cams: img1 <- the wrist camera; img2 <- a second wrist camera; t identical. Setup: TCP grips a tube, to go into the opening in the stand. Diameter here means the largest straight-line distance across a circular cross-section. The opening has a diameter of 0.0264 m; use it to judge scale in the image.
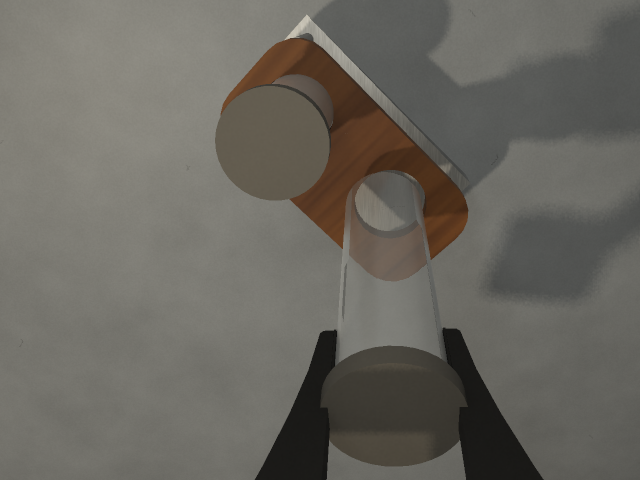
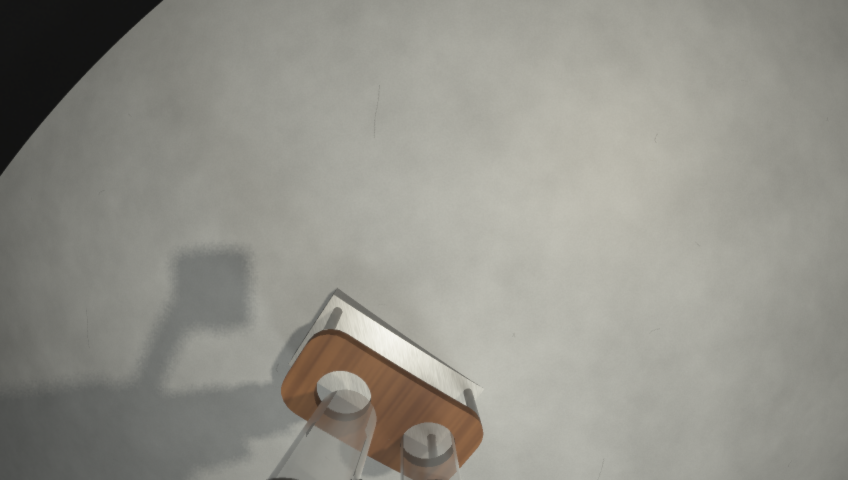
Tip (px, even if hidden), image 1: (383, 205)
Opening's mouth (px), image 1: (390, 204)
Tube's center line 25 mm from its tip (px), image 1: (385, 243)
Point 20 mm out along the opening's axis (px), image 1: (391, 223)
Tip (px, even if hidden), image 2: (347, 416)
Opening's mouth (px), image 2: (342, 396)
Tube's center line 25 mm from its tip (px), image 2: (336, 438)
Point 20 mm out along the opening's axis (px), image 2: (336, 418)
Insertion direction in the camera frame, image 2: [-0.05, -0.16, 0.99]
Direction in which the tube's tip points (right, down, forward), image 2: [0.00, 0.01, 1.00]
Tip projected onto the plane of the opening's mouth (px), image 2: (350, 403)
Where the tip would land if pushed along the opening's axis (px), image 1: (382, 194)

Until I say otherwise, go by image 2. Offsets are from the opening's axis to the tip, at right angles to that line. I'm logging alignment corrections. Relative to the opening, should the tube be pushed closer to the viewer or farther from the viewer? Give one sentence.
It should be pushed closer to the viewer.

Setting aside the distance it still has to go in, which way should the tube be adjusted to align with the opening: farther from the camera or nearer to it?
Nearer

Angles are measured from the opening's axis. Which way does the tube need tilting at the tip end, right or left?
Left

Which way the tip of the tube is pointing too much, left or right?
It points too much to the right.

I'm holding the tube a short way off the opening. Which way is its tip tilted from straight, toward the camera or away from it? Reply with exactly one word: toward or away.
away

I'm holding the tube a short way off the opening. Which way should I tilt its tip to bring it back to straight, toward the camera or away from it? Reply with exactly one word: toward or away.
toward
